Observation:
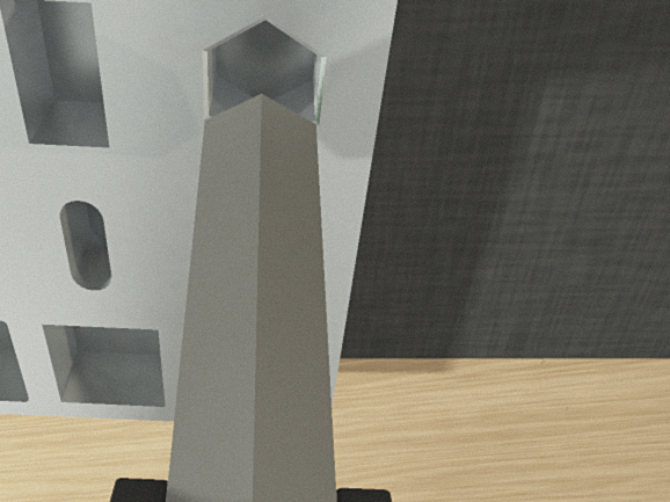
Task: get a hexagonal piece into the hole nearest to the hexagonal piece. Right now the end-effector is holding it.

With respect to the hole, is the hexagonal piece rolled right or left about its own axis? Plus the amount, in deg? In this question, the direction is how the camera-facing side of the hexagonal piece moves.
0°

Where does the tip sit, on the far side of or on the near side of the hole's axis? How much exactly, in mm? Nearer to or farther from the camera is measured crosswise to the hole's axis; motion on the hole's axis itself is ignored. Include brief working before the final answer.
Tip at [259, 148], hole at [262, 88]
Gap along the axis ≈ 14.3 mm
Pushed straight in, it lands at [261, 120]
Its miss has a component of 31.2 px to the far side
Scale that way ≈ 4.17 px/mm
Offset = 31.2 / 4.17 = 7.5 mm
=> far side, 7.5 mm

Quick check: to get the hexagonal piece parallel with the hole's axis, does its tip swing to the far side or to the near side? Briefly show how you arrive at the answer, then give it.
Tip at [259, 148]
50 mm back along its center line: [255, 327]
If it were straight, that would be at [250, 290]
The difference has a component of 40.0 px to the far side
At about 4.42 px/mm, that's 40.0 / 4.42 = 9.0 mm
Its tail end leans asin(9.0 / 50) = 10° that way, so its tip points to the near side
=> far side

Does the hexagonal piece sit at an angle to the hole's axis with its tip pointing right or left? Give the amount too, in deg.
left, 2°
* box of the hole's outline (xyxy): [207, 25, 320, 145]
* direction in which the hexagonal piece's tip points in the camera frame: [0.01, -0.81, 0.59]
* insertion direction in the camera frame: [0.02, -0.69, 0.73]
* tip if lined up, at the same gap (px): [261, 116]
